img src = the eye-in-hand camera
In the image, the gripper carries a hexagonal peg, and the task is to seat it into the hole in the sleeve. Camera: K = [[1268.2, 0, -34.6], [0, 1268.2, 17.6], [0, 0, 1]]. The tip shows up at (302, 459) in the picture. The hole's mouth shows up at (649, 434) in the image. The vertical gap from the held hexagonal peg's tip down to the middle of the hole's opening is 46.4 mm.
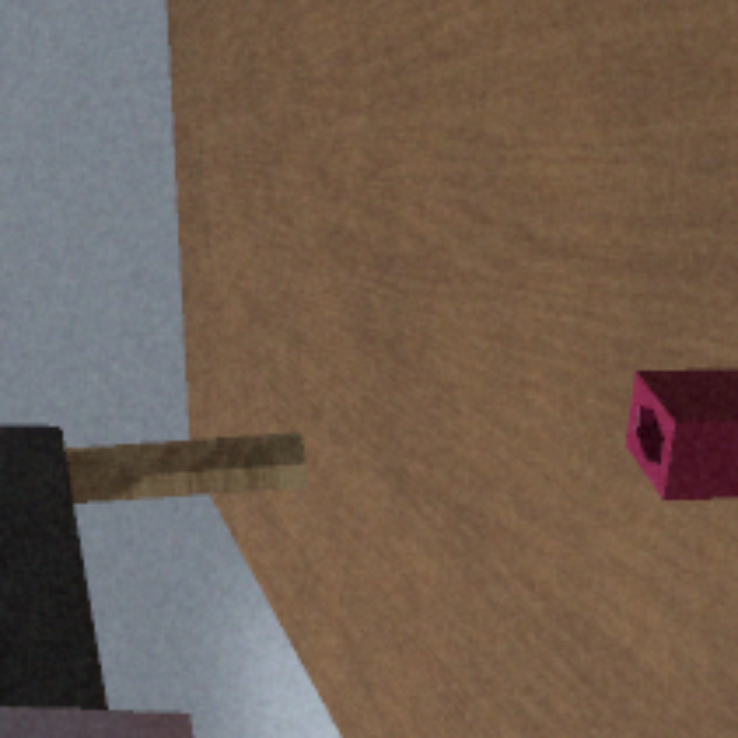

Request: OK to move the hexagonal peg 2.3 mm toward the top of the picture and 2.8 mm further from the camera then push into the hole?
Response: No. Swing the hexagonal peg's back end 2.8° toward the top of the picture, pivoting on its tip. Then make that move, and slide it straight in.
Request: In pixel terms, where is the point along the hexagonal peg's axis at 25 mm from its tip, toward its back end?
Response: (113, 472)
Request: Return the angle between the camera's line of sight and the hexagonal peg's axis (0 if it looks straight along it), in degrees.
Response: 81.5°
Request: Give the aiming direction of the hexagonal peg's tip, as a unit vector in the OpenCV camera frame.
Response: [0.99, -0.09, -0.07]
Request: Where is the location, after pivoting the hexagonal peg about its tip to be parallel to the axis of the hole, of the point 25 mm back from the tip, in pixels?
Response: (113, 463)
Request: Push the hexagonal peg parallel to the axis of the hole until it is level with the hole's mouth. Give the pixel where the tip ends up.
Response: (661, 452)
